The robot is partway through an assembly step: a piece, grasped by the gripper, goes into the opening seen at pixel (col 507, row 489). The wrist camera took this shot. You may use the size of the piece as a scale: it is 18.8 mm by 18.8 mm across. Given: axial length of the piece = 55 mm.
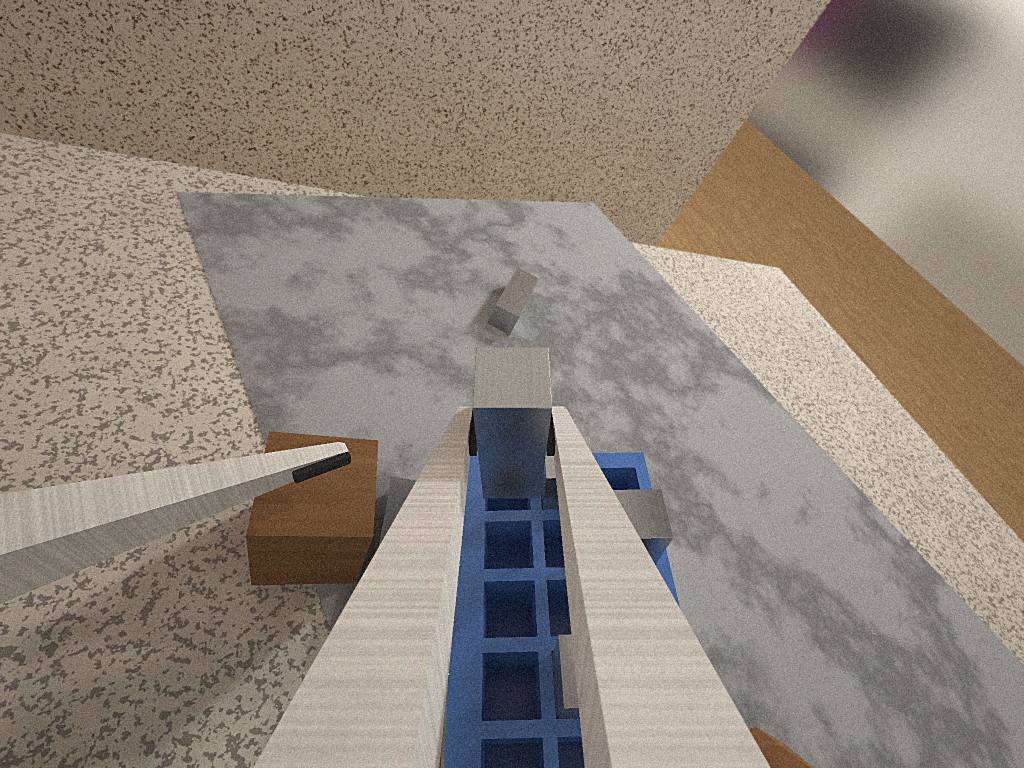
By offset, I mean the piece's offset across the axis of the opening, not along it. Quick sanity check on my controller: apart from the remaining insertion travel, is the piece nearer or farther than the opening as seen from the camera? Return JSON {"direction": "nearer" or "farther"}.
{"direction": "nearer"}
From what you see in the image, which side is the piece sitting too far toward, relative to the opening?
The right
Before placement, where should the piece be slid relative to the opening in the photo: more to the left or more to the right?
It should be slid more to the left.
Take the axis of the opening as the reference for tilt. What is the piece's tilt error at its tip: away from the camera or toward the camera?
The tip is off by 4° away from the camera.
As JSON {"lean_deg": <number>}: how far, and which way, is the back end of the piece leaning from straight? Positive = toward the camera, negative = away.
{"lean_deg": 4}
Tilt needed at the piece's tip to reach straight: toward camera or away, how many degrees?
Toward, 4°
